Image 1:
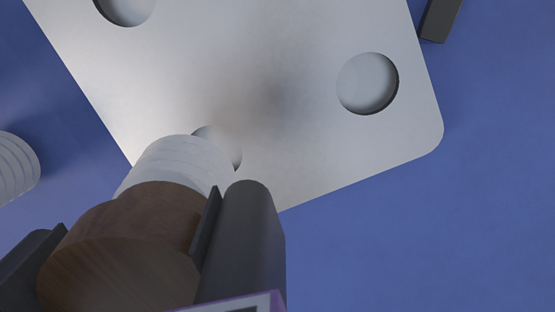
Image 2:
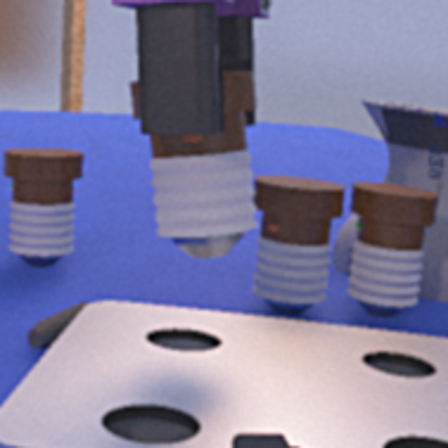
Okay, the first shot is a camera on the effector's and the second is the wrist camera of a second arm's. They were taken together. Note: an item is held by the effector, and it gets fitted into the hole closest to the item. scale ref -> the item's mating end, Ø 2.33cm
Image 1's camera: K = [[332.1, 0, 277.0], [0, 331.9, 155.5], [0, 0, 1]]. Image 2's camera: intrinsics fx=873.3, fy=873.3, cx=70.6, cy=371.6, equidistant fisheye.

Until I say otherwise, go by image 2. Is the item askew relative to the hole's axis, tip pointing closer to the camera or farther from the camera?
closer

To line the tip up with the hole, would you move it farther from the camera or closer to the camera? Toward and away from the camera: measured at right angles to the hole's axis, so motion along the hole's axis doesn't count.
farther

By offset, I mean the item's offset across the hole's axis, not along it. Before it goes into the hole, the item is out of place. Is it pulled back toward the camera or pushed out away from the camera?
Pulled back

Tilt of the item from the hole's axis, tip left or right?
right

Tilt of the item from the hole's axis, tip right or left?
right
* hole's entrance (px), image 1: (213, 152)
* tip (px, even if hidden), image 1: (192, 164)
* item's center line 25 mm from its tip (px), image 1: (175, 207)
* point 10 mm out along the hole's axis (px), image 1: (209, 160)
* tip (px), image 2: (209, 255)
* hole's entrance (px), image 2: (183, 339)
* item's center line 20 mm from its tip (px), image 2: (203, 194)
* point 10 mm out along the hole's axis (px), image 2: (186, 311)
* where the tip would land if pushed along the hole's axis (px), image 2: (202, 343)
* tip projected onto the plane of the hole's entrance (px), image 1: (210, 139)

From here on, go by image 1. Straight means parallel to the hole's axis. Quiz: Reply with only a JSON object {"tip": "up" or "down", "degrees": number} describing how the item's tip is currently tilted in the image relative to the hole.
{"tip": "up", "degrees": 9.3}

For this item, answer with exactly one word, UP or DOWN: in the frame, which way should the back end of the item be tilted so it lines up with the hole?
UP
